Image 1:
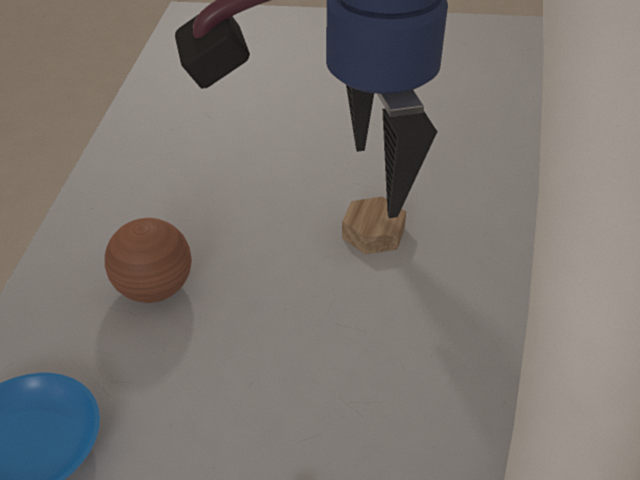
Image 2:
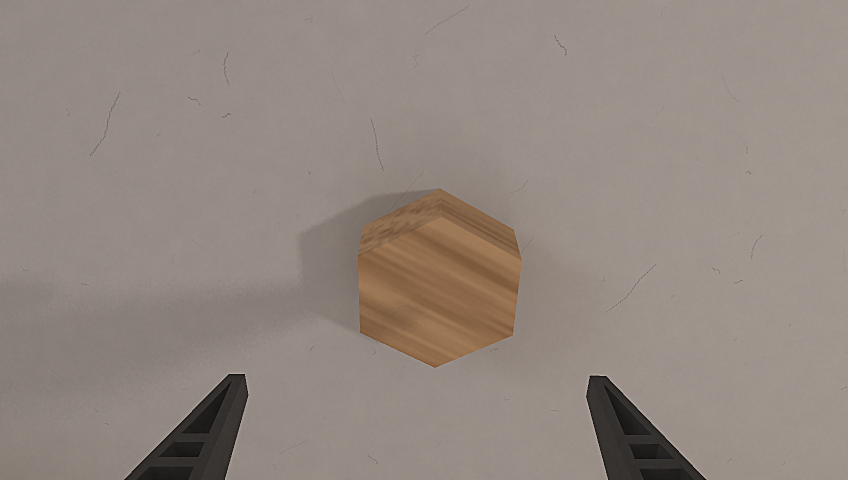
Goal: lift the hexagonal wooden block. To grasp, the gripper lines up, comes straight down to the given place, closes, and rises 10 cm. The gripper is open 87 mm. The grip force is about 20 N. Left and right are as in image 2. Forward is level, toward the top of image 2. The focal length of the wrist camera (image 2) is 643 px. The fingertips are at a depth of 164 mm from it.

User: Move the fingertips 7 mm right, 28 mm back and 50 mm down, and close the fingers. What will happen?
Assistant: A finger catches its edge, and pushes it aside.
